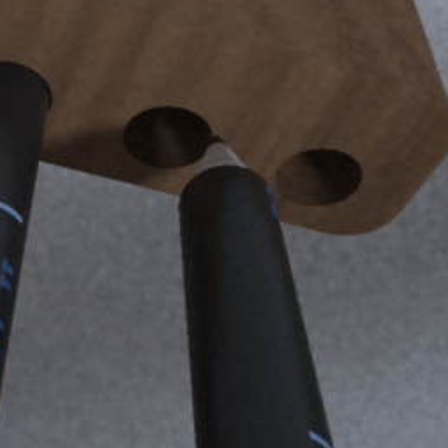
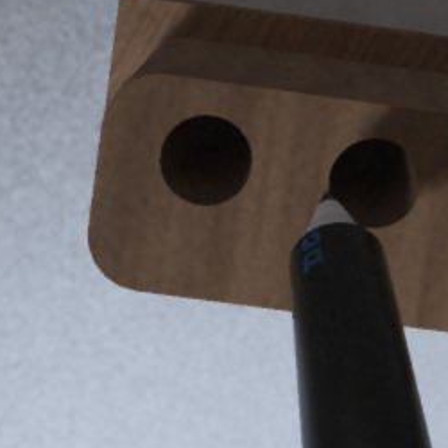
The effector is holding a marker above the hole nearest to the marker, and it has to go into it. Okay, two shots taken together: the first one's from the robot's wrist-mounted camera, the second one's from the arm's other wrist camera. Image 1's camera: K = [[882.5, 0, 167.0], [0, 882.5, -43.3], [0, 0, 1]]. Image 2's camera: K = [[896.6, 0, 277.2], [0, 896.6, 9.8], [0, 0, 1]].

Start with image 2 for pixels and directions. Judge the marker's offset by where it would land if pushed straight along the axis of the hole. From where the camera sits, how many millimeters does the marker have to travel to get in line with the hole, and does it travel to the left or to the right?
8 mm, to the right
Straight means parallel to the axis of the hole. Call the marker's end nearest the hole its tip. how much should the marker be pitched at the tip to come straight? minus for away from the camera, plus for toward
-15°
